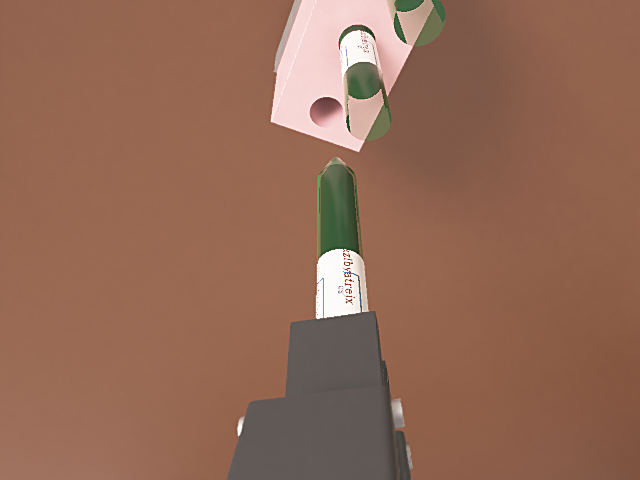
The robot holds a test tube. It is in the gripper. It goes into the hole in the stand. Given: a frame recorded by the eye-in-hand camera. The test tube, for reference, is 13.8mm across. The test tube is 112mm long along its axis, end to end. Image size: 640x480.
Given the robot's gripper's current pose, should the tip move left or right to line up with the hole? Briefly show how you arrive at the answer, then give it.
Tip at (336, 161), hole at (326, 112)
Gap along the axis ≈ 38.5 mm
Pushed straight in, it lands at (333, 111)
Its miss has a component of 7.1 px right
Scale that way ≈ 2.34 px/mm
Offset = 7.1 / 2.34 = 3.0 mm
Final answer: Left
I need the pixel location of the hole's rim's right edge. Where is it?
(343, 111)
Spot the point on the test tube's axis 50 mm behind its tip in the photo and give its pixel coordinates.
(339, 252)
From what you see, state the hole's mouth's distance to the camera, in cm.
23.3 cm
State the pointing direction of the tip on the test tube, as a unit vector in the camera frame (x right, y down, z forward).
[0.00, -0.66, 0.75]
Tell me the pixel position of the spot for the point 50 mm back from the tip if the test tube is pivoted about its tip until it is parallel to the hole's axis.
(340, 252)
